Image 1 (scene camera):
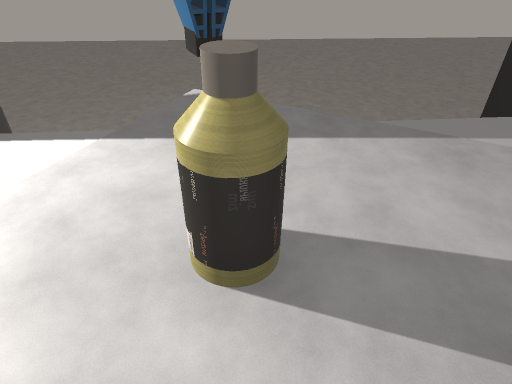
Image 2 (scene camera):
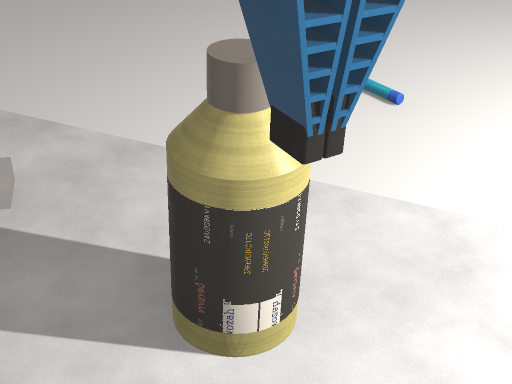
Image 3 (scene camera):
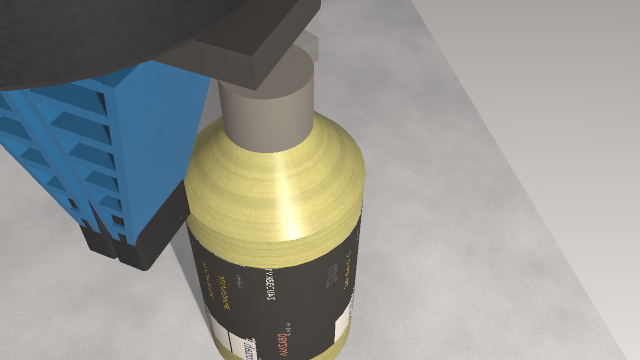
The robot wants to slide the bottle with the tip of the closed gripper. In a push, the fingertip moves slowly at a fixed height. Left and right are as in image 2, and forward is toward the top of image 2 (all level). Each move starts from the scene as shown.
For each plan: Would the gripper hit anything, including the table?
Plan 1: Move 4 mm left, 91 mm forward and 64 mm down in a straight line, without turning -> Yes
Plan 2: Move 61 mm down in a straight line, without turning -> Yes
